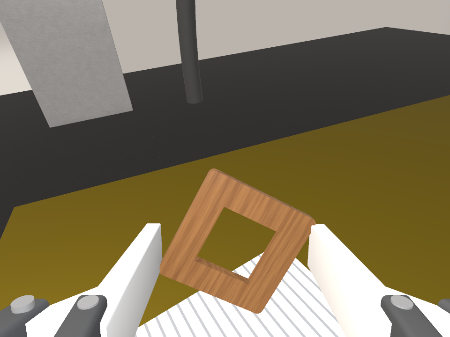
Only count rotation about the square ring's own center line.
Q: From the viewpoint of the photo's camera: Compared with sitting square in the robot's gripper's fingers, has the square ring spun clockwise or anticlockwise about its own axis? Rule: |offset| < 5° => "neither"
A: Clockwise

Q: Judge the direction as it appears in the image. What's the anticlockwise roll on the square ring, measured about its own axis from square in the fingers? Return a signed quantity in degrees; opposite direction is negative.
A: -28

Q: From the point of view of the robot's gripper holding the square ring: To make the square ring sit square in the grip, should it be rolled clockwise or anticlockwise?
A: Anticlockwise

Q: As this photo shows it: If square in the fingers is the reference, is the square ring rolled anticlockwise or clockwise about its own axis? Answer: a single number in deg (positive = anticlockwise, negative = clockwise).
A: -28
